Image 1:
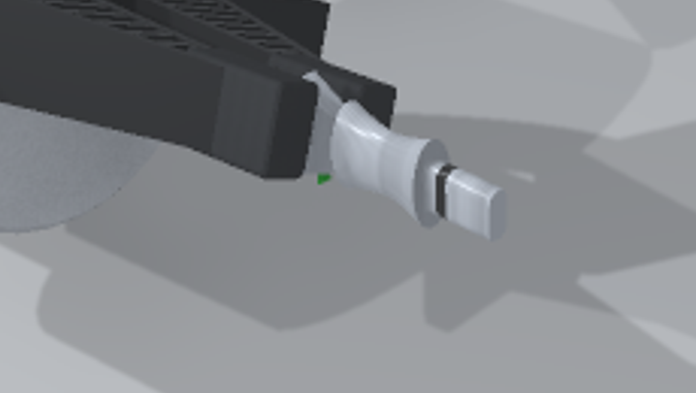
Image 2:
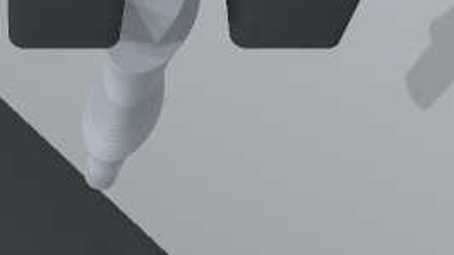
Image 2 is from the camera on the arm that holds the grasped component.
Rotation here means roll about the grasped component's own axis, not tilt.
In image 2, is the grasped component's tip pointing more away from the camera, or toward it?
away
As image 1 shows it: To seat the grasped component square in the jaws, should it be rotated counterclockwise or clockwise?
clockwise
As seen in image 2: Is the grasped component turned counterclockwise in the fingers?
no
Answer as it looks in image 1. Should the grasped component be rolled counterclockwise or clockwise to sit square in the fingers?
clockwise
